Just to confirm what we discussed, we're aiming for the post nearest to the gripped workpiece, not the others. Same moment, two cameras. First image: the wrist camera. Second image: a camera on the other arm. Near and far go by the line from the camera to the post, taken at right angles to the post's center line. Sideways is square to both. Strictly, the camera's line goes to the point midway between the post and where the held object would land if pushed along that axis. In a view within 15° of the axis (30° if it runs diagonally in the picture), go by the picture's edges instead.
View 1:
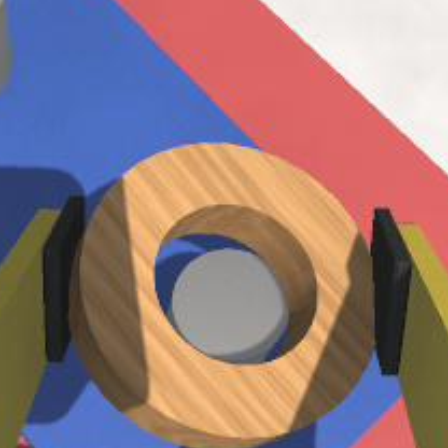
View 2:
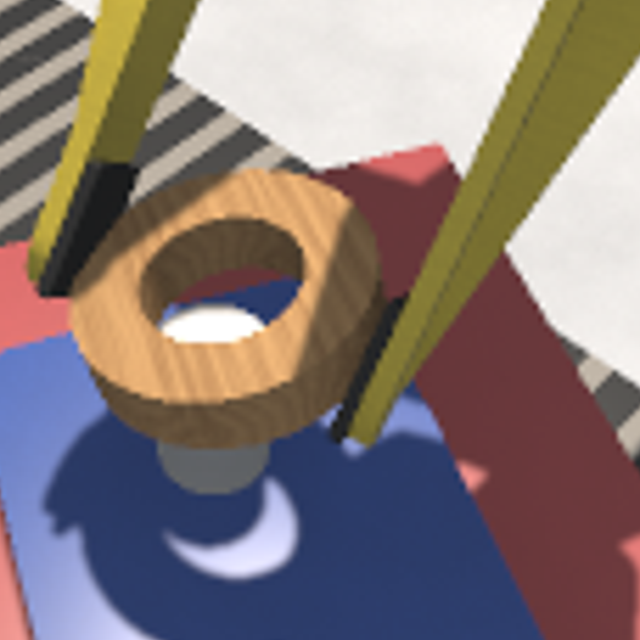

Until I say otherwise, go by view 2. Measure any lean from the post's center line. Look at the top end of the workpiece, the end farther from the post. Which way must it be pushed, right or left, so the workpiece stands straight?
Right
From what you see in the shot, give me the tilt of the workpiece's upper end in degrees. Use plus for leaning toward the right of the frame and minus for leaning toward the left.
-11°
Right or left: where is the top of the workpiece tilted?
left
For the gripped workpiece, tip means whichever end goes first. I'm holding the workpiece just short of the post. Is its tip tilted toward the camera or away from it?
Toward the camera.
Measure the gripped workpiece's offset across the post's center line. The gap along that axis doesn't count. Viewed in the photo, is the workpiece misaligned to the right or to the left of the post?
Right
